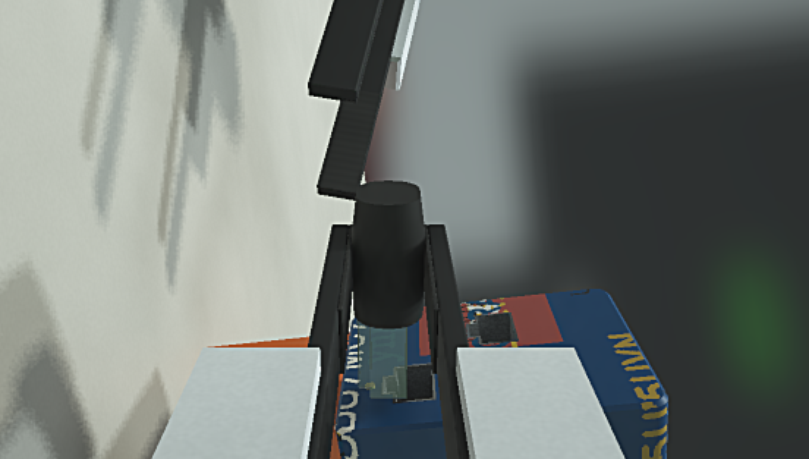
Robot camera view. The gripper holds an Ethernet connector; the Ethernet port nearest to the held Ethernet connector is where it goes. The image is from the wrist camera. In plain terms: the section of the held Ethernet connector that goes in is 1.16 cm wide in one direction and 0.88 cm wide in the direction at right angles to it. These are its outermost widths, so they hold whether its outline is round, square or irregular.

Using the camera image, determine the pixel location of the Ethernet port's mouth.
(414, 382)
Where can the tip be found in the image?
(388, 381)
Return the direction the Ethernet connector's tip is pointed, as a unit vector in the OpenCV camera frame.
[0.00, 0.91, 0.41]
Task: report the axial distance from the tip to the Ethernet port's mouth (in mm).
3.2 mm
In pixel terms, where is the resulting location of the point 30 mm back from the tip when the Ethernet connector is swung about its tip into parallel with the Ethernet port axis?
(365, 232)
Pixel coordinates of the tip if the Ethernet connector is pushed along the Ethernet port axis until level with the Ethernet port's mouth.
(390, 396)
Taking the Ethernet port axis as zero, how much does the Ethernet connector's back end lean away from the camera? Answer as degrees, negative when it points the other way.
-1
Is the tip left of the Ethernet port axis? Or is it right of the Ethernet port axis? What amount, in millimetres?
Left, 4.8 mm
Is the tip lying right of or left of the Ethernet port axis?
Left
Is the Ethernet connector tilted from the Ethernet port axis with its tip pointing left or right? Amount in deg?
Left, 7°
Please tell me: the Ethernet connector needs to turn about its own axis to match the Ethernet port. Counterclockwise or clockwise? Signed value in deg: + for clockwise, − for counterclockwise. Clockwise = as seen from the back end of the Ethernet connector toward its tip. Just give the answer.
+2
